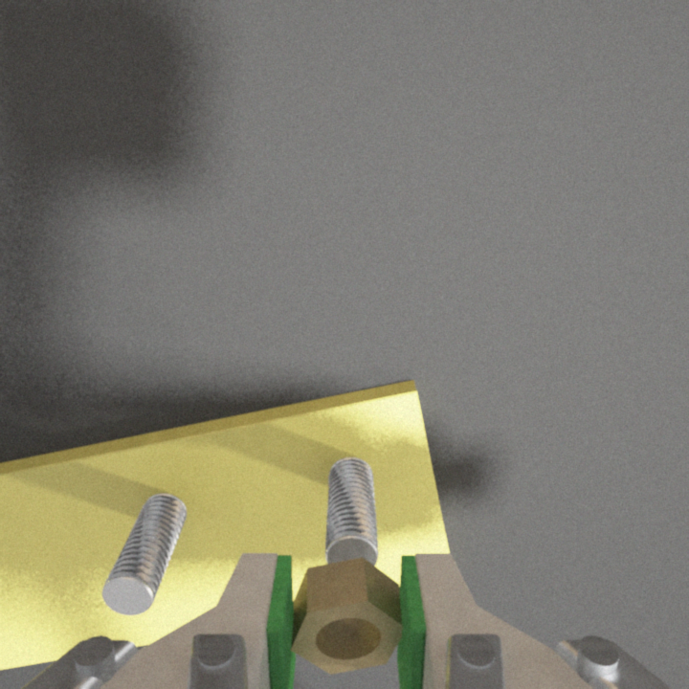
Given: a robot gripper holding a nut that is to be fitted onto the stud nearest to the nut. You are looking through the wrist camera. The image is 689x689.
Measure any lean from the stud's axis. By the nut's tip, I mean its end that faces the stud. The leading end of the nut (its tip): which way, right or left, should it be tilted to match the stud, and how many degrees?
Right, 3°
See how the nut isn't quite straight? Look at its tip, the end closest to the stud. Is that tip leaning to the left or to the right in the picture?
Left
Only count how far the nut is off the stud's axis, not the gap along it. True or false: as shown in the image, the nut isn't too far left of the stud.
False
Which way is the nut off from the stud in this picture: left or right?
left
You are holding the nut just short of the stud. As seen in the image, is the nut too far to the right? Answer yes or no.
No
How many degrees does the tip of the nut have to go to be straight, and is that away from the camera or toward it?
7°, away from the camera
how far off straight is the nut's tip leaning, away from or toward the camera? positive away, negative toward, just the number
-7°
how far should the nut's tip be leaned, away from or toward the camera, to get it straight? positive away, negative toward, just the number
+7°
